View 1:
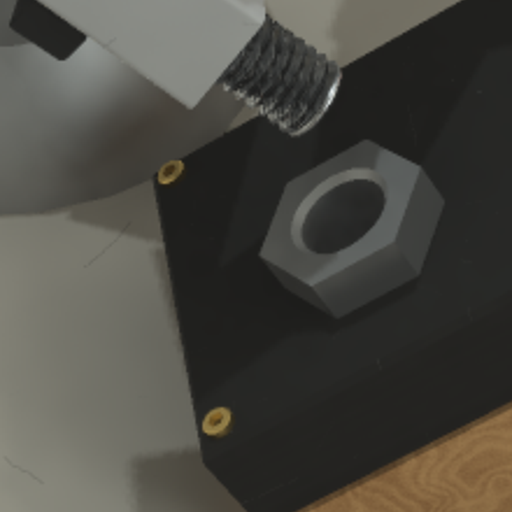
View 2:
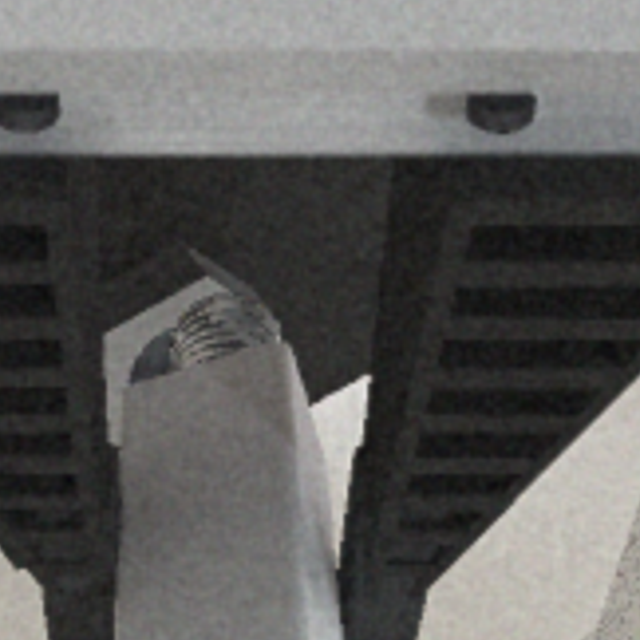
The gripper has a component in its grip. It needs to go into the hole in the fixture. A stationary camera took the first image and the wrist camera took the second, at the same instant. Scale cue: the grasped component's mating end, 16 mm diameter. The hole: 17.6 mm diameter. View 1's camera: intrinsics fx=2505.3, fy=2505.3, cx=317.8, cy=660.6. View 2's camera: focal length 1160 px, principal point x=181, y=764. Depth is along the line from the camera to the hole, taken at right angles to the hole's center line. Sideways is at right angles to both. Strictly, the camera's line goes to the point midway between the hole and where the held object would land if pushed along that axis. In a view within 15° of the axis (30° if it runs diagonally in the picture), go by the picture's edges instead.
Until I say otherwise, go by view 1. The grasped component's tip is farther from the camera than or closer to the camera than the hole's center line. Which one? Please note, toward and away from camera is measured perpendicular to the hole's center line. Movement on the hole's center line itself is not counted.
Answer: Farther
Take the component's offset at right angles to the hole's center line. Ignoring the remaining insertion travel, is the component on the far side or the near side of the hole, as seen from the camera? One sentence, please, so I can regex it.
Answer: It is on the far side.
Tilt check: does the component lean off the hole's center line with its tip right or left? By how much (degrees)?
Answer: Right, 18°
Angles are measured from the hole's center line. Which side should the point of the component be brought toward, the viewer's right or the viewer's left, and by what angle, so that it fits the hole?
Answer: The viewer's left, 18°
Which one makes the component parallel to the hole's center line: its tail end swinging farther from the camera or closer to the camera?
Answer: Closer
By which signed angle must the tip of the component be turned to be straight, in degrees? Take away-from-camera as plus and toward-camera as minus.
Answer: +16°
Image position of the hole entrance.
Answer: x=339, y=211
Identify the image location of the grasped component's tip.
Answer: x=316, y=102
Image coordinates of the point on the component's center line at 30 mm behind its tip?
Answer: x=185, y=10
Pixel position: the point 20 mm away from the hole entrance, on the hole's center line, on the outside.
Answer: x=285, y=140
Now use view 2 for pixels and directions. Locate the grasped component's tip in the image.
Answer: x=224, y=342
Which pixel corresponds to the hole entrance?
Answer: x=183, y=378
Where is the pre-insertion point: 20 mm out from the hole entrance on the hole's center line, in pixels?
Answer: x=236, y=458
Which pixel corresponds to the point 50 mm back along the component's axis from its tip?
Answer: x=232, y=592
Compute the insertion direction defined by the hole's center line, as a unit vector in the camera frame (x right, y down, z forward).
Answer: [-0.39, -0.76, 0.51]
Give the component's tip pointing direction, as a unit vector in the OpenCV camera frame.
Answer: [0.01, -0.79, 0.61]
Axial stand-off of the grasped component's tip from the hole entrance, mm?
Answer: 13.3 mm
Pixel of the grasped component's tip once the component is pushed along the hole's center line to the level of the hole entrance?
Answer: x=187, y=290
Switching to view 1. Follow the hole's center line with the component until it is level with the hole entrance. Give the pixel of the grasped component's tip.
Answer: x=351, y=149
